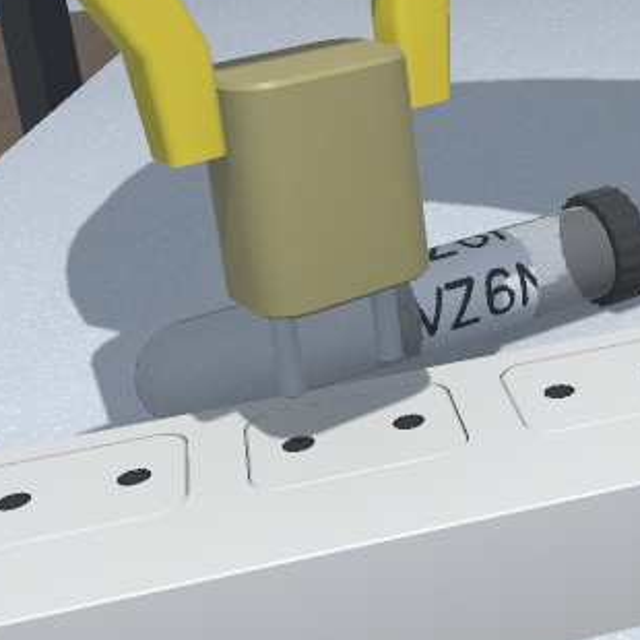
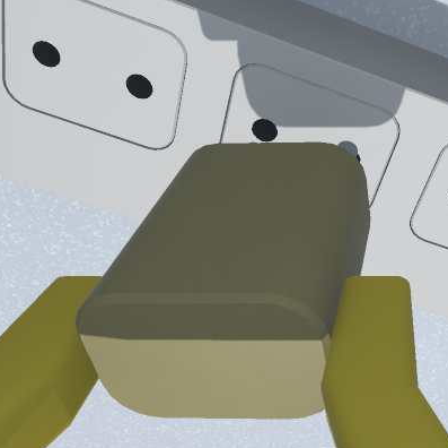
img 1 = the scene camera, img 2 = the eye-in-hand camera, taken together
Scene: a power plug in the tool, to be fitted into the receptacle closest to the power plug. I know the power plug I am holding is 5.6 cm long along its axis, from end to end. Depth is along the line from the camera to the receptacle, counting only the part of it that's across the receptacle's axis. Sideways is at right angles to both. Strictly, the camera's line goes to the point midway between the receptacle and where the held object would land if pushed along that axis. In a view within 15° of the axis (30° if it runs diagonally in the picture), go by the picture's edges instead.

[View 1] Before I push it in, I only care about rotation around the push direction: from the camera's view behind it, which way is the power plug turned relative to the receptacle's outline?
Counterclockwise
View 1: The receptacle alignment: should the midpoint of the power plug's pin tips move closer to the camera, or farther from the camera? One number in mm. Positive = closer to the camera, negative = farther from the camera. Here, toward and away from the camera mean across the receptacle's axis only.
4.1
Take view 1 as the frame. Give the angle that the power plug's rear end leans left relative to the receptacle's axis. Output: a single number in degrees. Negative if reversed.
-1
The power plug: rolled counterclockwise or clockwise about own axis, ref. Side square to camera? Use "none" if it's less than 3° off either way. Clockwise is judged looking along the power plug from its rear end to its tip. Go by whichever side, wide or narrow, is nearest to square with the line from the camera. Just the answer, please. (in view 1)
counterclockwise
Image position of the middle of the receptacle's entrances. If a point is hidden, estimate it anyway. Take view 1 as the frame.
[354, 432]
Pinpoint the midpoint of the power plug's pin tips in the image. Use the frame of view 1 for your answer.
[343, 375]
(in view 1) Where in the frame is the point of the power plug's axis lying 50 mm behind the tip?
[304, 96]
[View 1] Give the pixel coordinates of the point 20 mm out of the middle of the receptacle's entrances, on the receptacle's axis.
[338, 326]
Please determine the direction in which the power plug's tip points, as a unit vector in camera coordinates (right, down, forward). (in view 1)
[0.07, 0.95, 0.29]
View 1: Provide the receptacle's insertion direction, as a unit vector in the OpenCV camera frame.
[0.08, 0.95, 0.29]
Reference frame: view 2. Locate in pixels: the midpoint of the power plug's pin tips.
[301, 149]
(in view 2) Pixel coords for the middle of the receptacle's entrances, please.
[306, 145]
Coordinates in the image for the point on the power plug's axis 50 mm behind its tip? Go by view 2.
[223, 330]
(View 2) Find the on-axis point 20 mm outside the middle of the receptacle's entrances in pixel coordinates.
[284, 195]
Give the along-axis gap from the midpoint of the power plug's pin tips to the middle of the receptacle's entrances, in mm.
9.0 mm
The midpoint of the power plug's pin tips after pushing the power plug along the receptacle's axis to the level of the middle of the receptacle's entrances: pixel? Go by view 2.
[310, 129]
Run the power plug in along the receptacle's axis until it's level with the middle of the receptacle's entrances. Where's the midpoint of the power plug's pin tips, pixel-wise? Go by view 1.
[350, 422]
